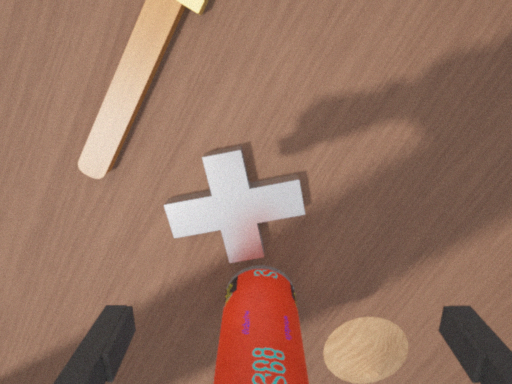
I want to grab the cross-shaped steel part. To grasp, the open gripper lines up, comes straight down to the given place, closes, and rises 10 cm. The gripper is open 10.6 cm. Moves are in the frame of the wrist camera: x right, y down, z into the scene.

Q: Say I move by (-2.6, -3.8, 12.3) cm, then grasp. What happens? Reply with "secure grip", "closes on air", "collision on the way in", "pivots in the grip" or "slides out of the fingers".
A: secure grip
